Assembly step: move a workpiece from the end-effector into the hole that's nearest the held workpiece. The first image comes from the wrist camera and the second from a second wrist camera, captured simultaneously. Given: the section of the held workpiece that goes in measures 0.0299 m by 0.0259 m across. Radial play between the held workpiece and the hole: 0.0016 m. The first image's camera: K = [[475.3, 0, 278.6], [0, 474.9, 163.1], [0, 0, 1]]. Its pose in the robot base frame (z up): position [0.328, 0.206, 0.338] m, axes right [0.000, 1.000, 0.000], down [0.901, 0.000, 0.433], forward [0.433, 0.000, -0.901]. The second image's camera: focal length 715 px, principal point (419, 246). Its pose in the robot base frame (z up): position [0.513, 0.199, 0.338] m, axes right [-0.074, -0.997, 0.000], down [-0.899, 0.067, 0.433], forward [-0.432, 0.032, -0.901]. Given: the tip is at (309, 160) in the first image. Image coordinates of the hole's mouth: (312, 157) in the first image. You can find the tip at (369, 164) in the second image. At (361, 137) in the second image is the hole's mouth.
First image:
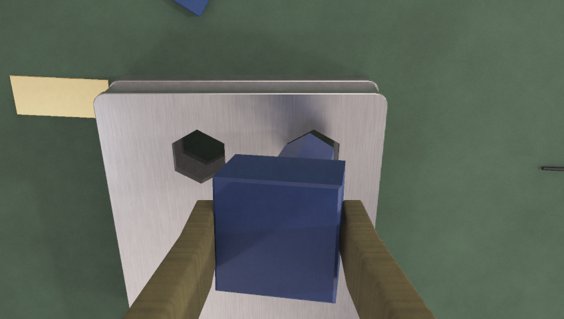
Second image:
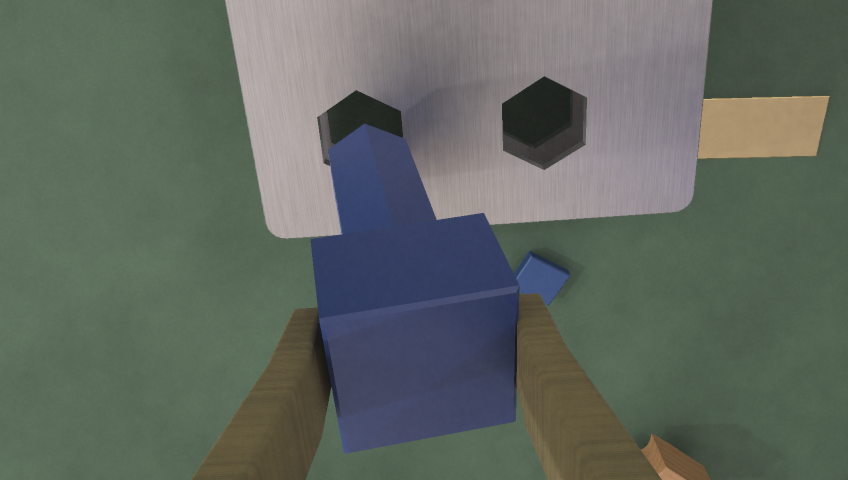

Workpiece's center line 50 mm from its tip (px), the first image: (295, 191)
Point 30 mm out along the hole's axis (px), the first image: (316, 182)
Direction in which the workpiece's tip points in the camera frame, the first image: [0.17, -0.27, 0.95]
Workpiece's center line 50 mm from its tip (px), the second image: (391, 247)
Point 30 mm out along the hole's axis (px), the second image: (354, 166)
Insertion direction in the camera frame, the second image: [0.00, -0.43, 0.90]
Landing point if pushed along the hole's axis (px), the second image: (371, 150)
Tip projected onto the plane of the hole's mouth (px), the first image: (307, 149)
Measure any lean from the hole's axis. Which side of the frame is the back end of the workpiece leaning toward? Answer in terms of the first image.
Left
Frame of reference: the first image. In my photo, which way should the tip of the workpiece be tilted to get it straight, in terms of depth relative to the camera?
Toward the camera
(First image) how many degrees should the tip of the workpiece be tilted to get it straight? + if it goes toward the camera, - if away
+11°
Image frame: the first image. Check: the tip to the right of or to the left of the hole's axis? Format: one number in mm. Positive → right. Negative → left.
-2.3
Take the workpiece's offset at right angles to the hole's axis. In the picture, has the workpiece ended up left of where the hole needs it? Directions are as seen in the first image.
Yes
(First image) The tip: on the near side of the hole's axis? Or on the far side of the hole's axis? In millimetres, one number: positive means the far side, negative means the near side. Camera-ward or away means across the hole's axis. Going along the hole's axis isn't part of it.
-5.4
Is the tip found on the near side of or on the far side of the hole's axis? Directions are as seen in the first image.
Near side
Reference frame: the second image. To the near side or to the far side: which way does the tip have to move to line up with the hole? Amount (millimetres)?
Near side, 3.8 mm
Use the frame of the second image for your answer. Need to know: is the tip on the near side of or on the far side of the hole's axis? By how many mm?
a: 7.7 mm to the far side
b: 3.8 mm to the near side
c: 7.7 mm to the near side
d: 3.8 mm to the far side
d
